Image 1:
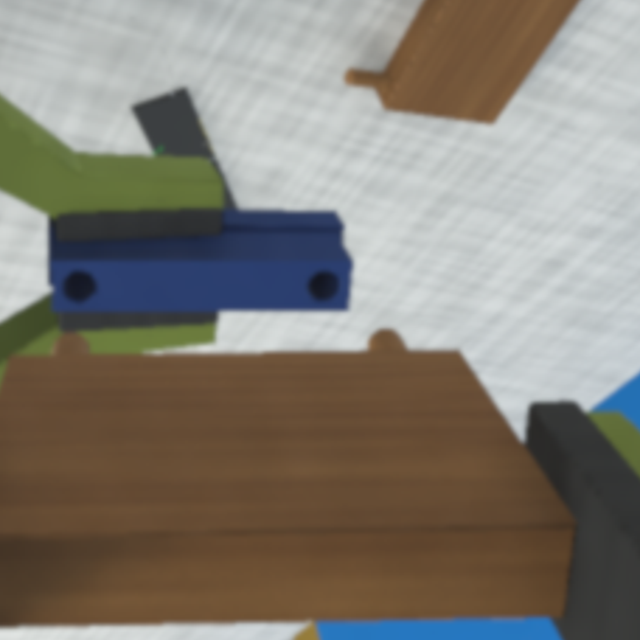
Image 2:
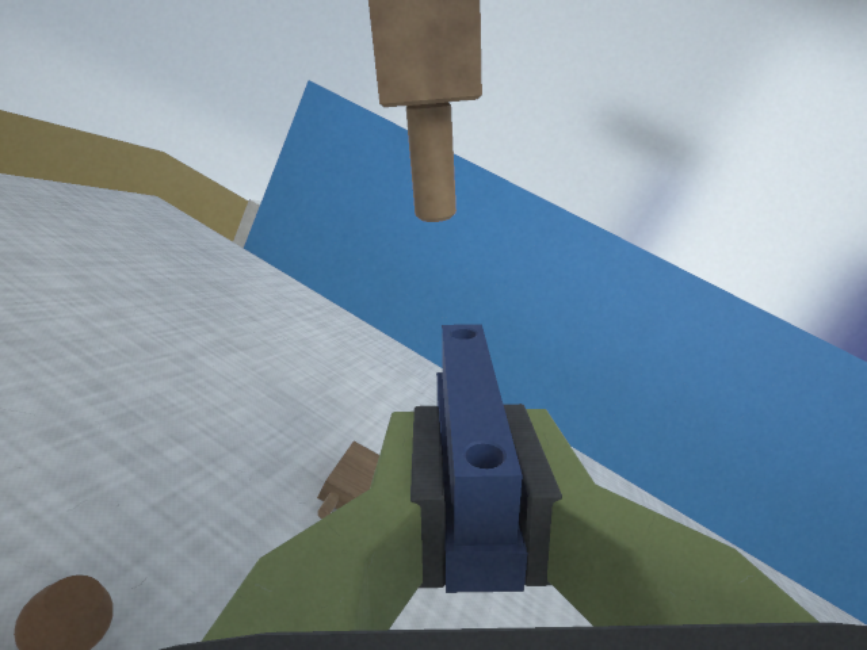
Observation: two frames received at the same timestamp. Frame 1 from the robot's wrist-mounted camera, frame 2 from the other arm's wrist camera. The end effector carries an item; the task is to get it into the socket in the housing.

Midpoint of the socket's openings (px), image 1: [203, 286]
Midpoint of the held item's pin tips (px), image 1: [228, 345]
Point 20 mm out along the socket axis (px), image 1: [213, 336]
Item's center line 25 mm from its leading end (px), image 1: [241, 431]
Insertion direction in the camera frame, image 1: [-0.07, -0.36, 0.93]
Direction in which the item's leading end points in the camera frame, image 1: [-0.02, -0.31, 0.95]
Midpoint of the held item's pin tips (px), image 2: [427, 182]
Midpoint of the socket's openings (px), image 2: [471, 380]
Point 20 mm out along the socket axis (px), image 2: [473, 287]
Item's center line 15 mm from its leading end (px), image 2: [420, 81]
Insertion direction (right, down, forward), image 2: [0.02, 0.91, 0.42]
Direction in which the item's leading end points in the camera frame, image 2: [0.08, 0.88, 0.47]
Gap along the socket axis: 3.87 cm
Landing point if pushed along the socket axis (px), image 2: [431, 381]
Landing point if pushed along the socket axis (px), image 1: [204, 245]
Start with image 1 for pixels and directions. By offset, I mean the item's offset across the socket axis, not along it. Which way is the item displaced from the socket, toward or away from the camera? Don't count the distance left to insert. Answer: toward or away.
toward
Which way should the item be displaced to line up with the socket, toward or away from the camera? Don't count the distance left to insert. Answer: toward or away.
away
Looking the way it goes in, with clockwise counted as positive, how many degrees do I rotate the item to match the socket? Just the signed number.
+2
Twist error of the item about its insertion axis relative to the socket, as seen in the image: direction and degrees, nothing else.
counterclockwise 2°
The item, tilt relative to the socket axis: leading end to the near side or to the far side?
Far side
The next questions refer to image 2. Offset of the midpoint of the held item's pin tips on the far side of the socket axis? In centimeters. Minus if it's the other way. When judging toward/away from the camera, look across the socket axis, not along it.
-0.05
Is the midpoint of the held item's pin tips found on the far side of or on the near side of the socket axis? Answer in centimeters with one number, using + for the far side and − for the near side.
-0.05
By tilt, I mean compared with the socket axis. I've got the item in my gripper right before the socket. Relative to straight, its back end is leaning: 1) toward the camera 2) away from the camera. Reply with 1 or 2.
1
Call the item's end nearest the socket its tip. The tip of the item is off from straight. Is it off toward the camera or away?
away
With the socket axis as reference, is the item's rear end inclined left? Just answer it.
Yes
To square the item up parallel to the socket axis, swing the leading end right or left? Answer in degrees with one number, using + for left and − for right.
3
